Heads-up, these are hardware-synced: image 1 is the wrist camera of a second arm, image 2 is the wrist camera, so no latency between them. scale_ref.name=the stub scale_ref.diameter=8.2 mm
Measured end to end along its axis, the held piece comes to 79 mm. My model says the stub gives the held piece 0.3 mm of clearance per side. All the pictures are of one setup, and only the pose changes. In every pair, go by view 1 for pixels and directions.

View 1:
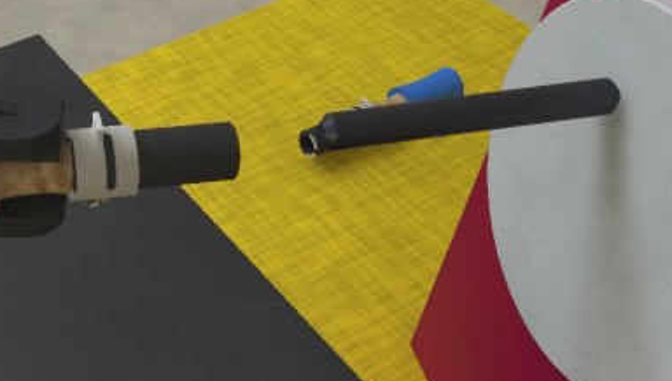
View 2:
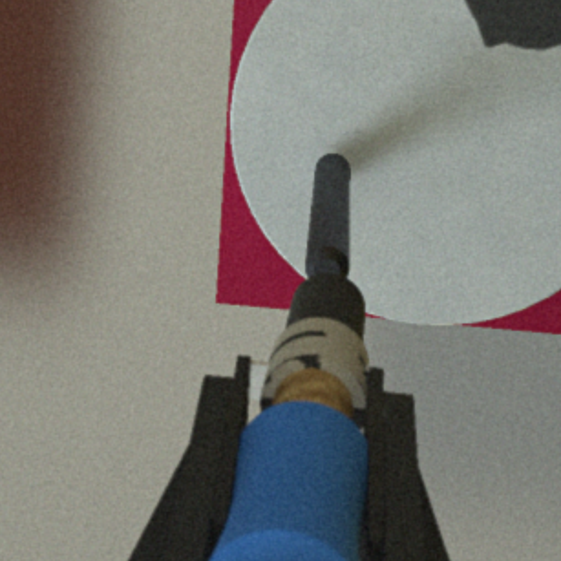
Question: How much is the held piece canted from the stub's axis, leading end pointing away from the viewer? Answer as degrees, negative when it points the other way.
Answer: 1
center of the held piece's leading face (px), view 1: (231, 150)

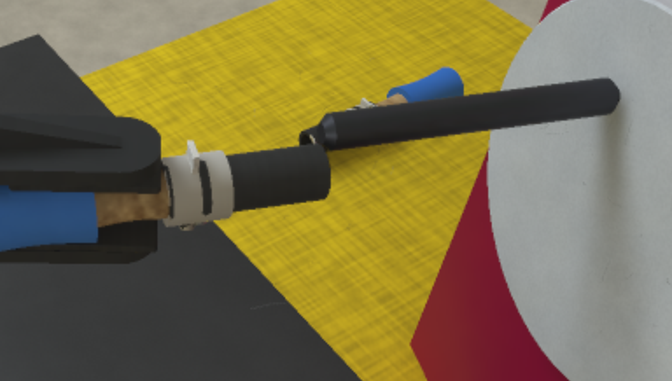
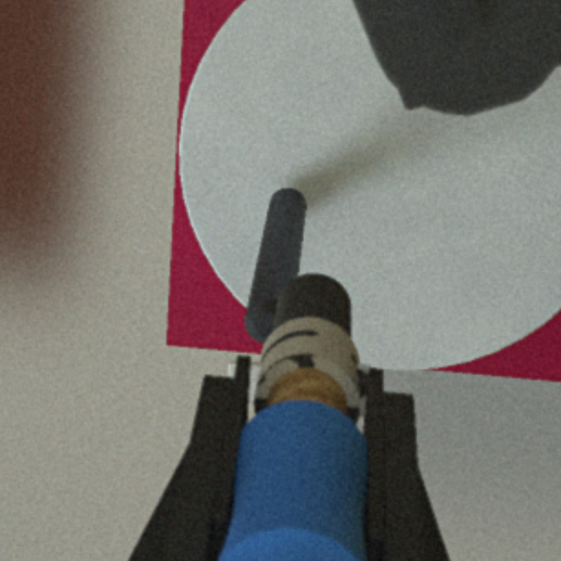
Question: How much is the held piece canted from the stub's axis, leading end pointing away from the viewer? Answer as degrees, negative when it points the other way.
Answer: 0
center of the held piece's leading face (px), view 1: (320, 171)

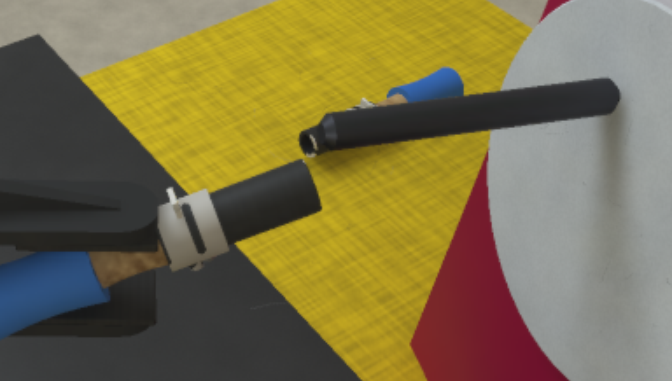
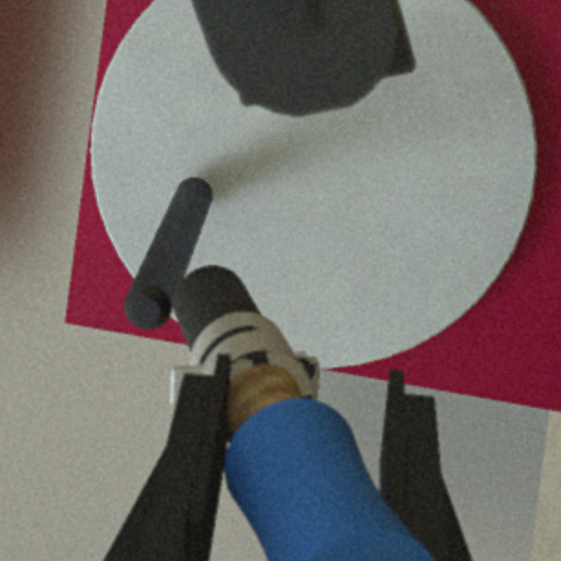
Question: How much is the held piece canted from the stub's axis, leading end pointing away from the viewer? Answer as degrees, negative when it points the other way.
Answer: -13
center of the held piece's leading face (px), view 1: (311, 184)

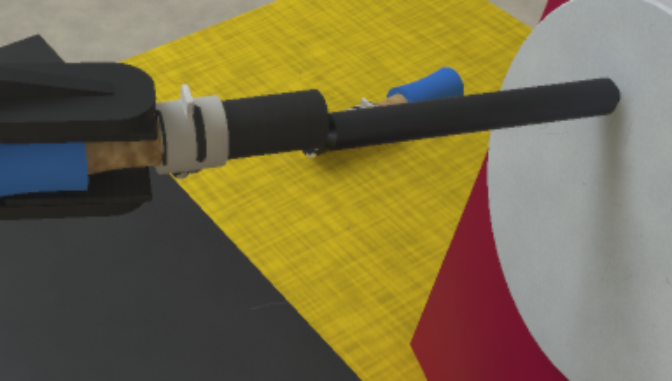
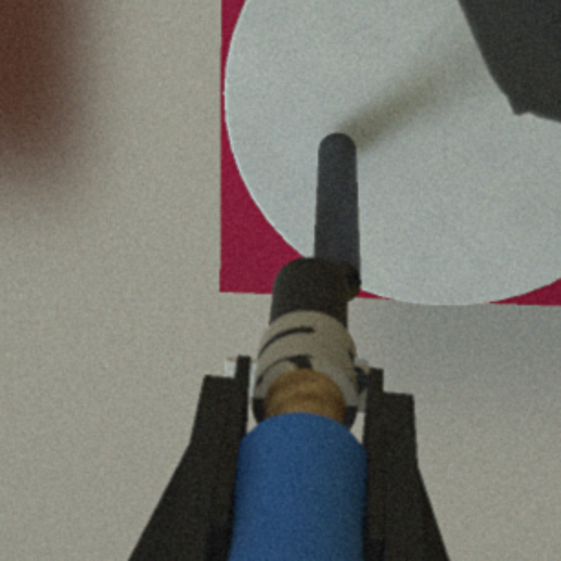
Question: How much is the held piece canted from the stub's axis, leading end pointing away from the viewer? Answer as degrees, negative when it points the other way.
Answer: 0
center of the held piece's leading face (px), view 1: (318, 118)

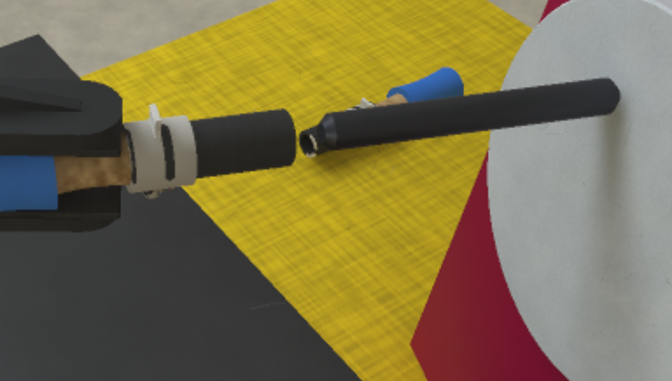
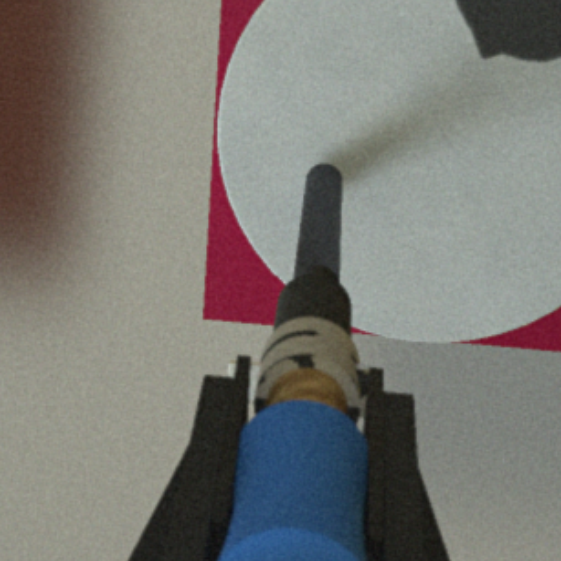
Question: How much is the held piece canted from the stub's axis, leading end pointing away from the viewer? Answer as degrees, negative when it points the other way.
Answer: 0
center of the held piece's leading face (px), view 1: (287, 137)
